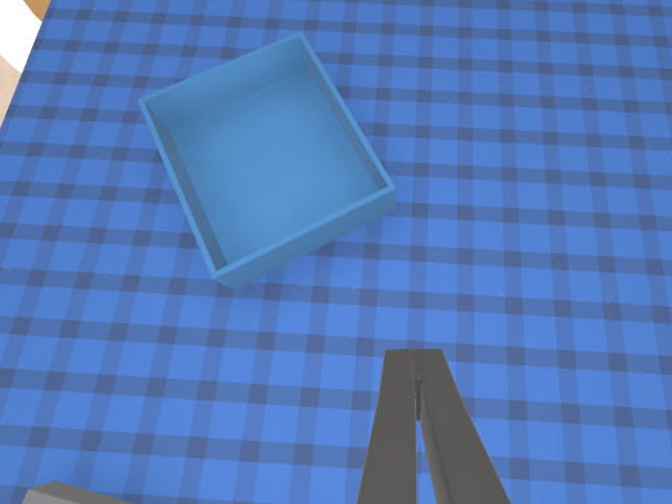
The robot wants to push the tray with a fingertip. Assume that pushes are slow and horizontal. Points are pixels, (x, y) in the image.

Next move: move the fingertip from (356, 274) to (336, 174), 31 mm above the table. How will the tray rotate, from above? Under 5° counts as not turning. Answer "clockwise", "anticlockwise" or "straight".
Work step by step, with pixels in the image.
In the image, it goes mostly up.
The center of mass is at (271, 160). Projected to the push's height, it's at (265, 148).
The push's line passes right of the center of mass.
Pushing up, right of the center of mass, turns it counterclockwise.
Answer: anticlockwise
